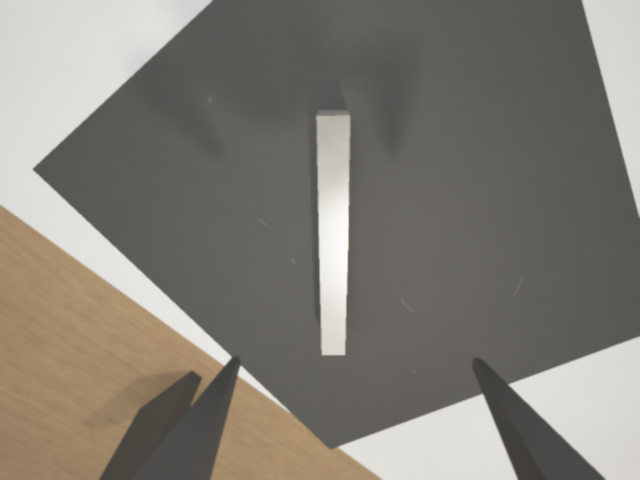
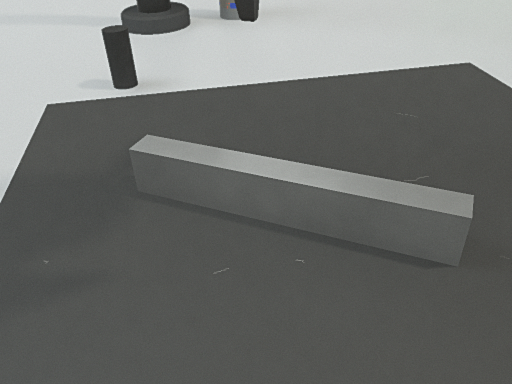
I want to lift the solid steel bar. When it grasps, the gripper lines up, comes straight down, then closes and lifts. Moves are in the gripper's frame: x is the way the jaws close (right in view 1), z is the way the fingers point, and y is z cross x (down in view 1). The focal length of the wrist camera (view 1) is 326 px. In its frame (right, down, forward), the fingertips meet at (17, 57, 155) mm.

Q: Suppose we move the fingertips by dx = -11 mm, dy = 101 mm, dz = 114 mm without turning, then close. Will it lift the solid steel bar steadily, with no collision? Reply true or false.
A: false

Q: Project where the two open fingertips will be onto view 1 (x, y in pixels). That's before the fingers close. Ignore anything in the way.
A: (273, 342) and (392, 343)

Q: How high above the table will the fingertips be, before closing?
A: 9 mm
